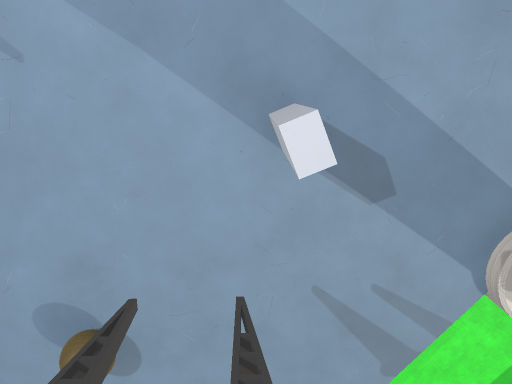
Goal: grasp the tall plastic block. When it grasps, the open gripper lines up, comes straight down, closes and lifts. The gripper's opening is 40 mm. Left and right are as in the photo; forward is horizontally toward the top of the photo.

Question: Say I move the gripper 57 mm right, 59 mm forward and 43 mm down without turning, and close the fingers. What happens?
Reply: The fingers miss it, and close on air.

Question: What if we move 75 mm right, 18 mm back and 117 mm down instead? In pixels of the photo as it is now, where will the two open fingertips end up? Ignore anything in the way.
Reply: (291, 237) and (346, 236)

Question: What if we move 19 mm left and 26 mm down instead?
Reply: (112, 274) and (198, 272)
